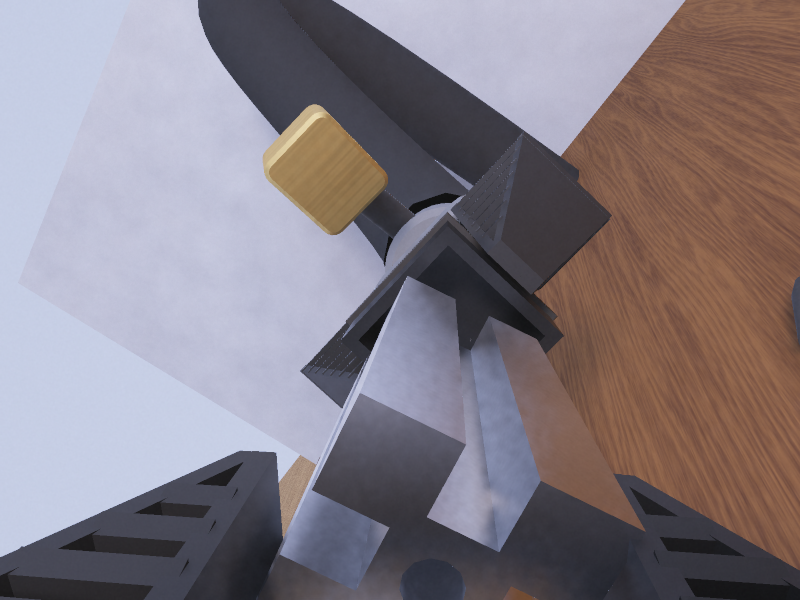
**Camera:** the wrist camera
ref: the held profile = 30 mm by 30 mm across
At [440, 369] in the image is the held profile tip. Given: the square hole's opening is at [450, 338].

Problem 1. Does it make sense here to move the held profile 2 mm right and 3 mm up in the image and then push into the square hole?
Not yet. Twist the held profile 17 deg clockwise, as seen from its tail end. Then make that move, and push it straight in.

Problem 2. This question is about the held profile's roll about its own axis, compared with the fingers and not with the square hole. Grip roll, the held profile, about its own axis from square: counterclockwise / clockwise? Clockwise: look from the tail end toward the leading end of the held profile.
Clockwise
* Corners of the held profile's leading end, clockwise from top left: [407, 275], [536, 339], [471, 458], [347, 398]
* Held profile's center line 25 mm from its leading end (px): [438, 411]
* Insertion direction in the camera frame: [0.07, -0.19, 0.98]

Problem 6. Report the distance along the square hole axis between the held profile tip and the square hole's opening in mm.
Hard to tell from nearly end-on: roughly 13 to 29 mm. A look from the side would settle it.
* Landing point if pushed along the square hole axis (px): [440, 349]
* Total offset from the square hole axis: 4 mm
